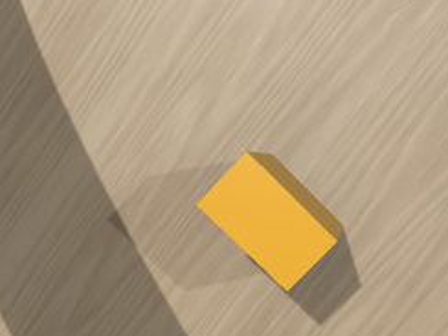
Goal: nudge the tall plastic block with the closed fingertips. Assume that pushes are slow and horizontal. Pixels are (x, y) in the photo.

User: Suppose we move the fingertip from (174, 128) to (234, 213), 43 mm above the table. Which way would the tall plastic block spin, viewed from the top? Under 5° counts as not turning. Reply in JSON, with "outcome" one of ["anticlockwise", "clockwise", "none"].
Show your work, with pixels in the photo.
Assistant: In the photo, it goes mostly down.
The center of mass is at (278, 216).
The push's line passes left of the center of mass.
Pushing down, left of the center of mass, turns it counterclockwise.
Answer: {"outcome": "anticlockwise"}
